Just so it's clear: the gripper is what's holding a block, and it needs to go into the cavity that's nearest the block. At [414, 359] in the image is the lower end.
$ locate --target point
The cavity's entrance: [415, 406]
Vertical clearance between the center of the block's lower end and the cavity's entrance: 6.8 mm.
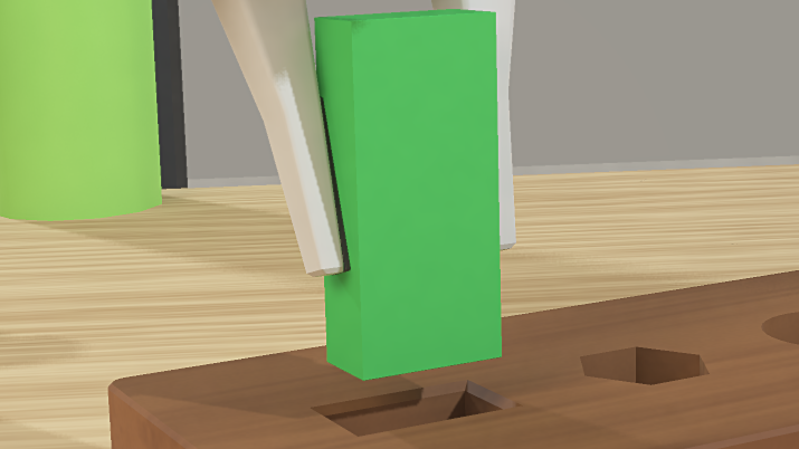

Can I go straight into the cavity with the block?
Yes. It's lined up and straight, so guide it straight in.

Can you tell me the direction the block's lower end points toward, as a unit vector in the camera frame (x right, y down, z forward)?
[0.03, 0.98, 0.19]

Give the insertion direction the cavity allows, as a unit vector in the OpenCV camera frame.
[0.03, 0.98, 0.20]

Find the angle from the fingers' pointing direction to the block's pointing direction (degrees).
17

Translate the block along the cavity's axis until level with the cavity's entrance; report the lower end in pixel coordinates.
[415, 406]
